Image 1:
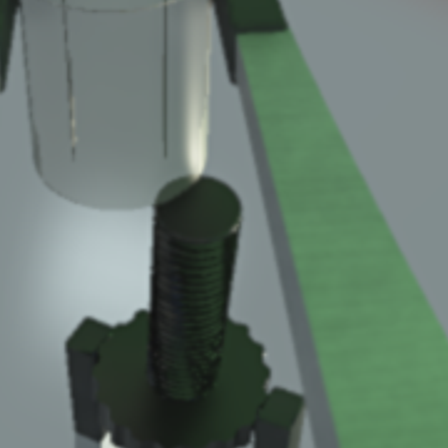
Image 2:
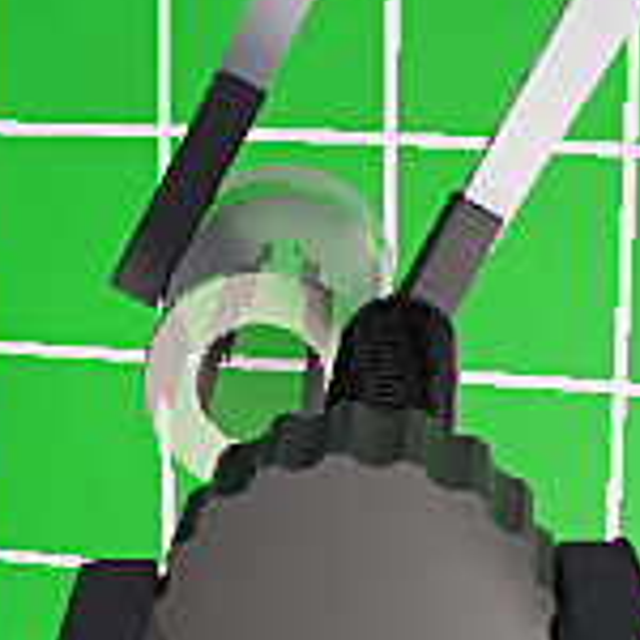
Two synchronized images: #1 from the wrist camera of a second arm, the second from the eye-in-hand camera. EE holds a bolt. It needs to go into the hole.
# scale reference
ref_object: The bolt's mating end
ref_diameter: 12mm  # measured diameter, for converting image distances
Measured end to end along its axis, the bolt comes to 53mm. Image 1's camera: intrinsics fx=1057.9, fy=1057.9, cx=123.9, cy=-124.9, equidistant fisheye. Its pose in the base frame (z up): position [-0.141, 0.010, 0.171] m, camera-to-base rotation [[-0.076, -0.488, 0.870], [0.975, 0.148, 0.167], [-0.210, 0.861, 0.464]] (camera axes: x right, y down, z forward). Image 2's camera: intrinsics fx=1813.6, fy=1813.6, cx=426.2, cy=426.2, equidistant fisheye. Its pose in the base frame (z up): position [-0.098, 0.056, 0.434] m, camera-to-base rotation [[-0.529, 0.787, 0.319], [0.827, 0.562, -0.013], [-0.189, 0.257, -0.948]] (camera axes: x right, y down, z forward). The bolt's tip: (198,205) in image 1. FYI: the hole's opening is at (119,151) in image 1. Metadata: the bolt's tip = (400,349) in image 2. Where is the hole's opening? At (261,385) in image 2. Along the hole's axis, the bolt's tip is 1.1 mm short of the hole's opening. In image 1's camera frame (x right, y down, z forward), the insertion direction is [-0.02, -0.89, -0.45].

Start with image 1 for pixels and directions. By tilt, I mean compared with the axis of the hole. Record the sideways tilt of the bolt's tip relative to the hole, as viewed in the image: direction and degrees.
Right, 2°

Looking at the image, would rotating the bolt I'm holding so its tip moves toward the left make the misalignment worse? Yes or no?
No

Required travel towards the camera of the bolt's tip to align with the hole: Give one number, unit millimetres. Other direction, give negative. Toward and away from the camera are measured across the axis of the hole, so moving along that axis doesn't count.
-9.5

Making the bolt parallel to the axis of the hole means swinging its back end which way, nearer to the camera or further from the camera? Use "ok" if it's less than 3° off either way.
nearer

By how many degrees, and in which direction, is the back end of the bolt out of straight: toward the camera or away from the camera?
6°, away from the camera

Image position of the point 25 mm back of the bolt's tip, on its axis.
(188,310)

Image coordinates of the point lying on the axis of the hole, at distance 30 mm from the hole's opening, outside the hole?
(124,293)

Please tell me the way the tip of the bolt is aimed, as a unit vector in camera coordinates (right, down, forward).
[0.01, -0.84, -0.55]

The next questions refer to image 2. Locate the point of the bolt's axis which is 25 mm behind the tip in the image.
(382,464)

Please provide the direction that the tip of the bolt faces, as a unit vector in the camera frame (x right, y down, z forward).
[0.05, -0.42, 0.91]

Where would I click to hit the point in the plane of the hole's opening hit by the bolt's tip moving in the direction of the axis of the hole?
(400,346)

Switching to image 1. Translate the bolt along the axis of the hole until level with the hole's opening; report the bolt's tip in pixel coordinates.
(198,200)

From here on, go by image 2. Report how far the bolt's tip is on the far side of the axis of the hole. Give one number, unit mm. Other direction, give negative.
-5.1
